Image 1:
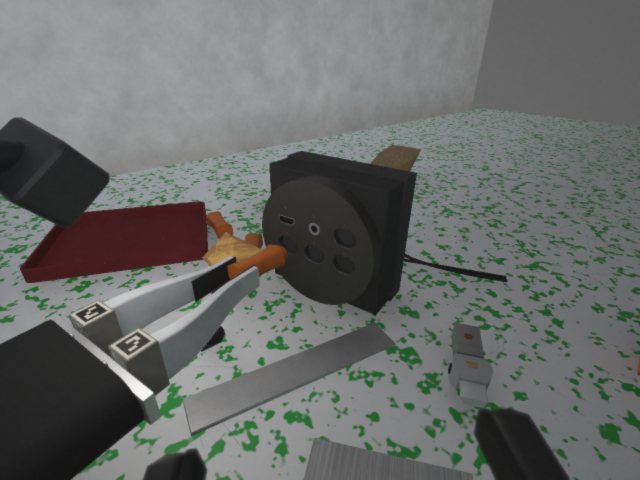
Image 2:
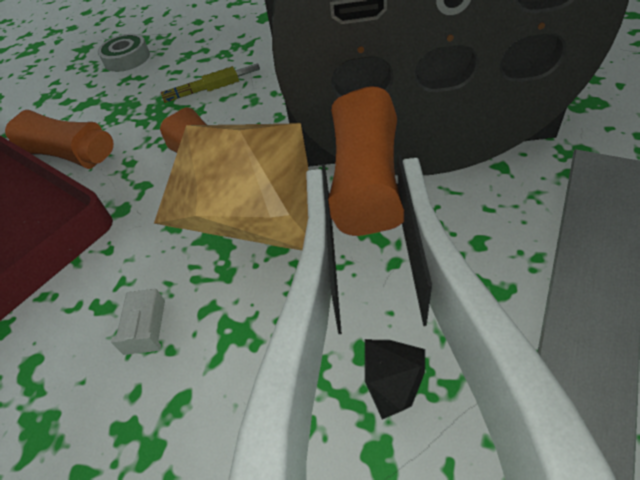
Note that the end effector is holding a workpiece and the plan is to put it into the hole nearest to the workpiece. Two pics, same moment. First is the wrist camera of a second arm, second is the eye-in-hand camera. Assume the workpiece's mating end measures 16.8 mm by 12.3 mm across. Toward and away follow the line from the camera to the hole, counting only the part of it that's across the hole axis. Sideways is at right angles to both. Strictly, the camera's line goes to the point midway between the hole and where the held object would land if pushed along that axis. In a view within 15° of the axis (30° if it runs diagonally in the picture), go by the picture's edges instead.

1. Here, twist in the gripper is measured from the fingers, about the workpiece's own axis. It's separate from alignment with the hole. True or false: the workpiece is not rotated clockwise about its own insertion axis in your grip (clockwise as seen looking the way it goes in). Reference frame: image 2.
True

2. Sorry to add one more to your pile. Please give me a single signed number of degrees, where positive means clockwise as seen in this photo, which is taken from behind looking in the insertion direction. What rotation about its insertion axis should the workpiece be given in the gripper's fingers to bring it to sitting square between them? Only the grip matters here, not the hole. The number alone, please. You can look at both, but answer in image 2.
15

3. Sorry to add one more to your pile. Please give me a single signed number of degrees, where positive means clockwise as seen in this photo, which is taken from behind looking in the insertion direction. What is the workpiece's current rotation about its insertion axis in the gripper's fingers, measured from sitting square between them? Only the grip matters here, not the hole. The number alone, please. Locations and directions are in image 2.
-15

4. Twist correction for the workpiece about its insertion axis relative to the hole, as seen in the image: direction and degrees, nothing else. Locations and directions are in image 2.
clockwise 15°

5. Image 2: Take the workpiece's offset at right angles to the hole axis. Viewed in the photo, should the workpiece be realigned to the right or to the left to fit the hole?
Right

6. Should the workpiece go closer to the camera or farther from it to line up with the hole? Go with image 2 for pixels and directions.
Closer

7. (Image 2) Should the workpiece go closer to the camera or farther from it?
Closer

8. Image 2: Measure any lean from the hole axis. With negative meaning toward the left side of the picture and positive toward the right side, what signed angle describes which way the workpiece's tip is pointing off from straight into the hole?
+6°

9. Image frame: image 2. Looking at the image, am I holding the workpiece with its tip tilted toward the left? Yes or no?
No
